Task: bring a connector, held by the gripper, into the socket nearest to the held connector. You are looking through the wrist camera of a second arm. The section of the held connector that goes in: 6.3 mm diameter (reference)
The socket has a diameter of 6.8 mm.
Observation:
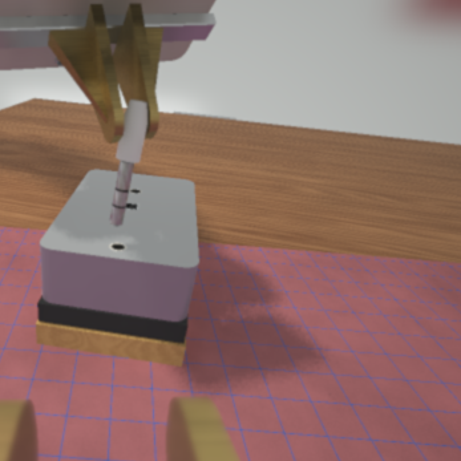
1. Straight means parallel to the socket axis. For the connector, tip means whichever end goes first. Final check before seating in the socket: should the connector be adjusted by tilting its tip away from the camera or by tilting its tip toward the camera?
It should be adjusted by tilting its tip 5° away from the camera.

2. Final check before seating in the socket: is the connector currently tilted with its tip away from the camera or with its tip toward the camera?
It is tilted with its tip 5° toward the camera.

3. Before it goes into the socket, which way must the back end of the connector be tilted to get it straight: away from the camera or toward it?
The back end must be tilted 5° toward the camera.

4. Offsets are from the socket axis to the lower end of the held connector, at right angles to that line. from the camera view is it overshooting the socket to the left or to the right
to the left

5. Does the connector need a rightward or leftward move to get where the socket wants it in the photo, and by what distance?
Rightward, 2 mm

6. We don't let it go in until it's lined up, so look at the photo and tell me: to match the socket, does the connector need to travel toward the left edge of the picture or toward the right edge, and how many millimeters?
Toward the right edge, 2 mm

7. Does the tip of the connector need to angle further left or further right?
Further right

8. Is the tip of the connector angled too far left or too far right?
Too far left
